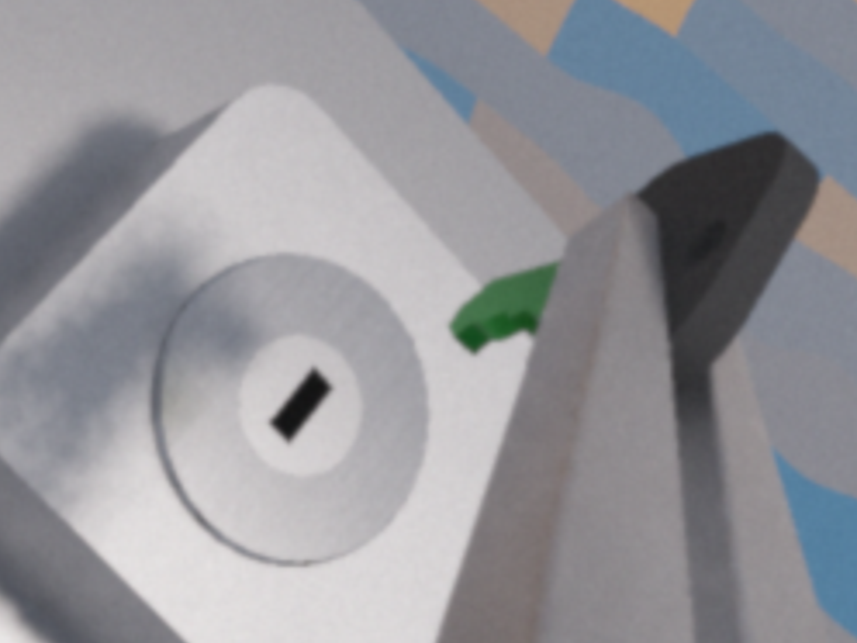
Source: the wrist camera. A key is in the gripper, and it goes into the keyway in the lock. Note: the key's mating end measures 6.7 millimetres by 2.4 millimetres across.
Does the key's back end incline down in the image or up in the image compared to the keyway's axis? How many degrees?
down, 1°
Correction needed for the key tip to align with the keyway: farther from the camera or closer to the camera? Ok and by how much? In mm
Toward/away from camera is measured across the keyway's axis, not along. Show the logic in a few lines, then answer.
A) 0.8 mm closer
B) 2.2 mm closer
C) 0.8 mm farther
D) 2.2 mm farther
Tip at (464, 324), keyway at (301, 404)
Gap along the axis ≈ 25.0 mm
Pushed straight in, it lands at (314, 369)
Its miss has a component of 21.1 px farther from the camera
Scale that way ≈ 9.53 px/mm
Offset = 21.1 / 9.53 = 2.2 mm
=> B
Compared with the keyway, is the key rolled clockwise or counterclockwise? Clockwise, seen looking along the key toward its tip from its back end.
counterclockwise
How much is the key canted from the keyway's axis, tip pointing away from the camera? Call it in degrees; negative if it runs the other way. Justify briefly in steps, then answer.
Tip at (464, 324)
30 mm back along its center line: (665, 273)
If it were straight, that would be at (699, 253)
The difference has a component of 36.1 px closer to the camera
At about 10.52 px/mm, that's 36.1 / 10.52 = 3.4 mm
Its back end leans asin(3.4 / 30) = 7° that way, so its tip points farther from the camera
=> 7
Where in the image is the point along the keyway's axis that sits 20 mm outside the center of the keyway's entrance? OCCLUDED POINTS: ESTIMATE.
(418, 372)
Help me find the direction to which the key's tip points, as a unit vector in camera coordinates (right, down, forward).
[-0.52, 0.25, 0.82]
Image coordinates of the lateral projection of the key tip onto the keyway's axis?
(451, 363)
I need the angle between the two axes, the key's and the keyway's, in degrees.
7°
